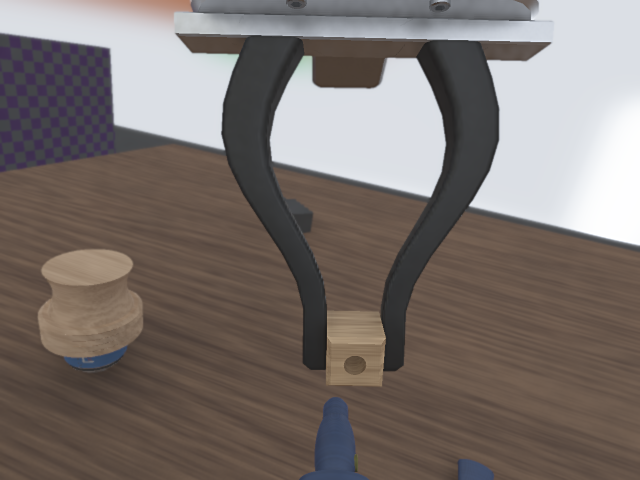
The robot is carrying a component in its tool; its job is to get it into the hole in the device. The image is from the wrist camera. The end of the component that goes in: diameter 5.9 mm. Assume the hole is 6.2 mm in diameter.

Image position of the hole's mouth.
(355, 365)
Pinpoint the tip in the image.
(335, 404)
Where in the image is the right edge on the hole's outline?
(366, 364)
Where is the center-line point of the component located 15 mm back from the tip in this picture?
(335, 455)
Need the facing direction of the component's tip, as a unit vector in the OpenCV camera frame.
[0.03, -0.34, 0.94]
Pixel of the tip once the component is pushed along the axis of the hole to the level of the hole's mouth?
(334, 365)
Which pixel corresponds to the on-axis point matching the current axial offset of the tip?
(359, 403)
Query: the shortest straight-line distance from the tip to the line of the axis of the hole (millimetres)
5.6 mm
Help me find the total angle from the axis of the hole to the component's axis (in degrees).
2°
